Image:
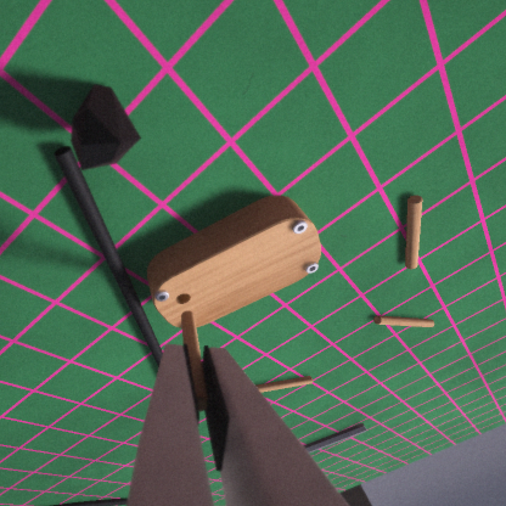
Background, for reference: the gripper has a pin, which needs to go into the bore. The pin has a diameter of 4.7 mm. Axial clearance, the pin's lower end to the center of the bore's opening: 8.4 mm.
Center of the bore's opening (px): (183, 298)
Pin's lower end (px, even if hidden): (187, 316)
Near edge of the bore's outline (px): (181, 294)
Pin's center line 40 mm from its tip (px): (197, 398)
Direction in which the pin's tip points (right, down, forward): [0.00, -0.37, 0.93]
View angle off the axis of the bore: 49.8°
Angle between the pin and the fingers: 8.5°
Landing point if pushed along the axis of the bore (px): (182, 298)
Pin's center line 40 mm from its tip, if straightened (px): (223, 431)

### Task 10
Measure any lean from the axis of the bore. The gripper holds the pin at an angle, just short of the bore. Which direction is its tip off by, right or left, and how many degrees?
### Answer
Right, 5.1 degrees

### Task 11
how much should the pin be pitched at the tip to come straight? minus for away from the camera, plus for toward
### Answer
+23.0°

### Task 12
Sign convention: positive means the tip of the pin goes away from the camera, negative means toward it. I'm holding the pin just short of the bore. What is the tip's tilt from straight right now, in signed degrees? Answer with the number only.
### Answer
23.0
